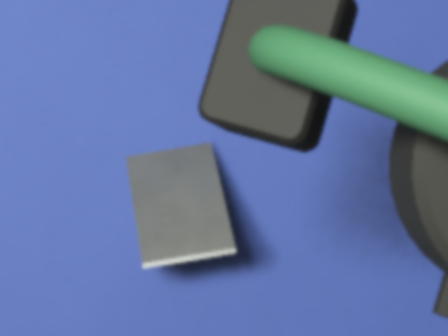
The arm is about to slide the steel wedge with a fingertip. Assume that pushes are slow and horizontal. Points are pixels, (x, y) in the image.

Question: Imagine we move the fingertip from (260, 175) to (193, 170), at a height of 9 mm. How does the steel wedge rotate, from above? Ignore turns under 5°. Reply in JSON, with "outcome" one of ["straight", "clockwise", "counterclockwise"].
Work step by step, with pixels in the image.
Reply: In the image, it goes mostly left.
The center of mass is at (180, 216).
The push's line passes above the center of mass.
Pushing left, above the center of mass, turns it counterclockwise.
Answer: {"outcome": "counterclockwise"}
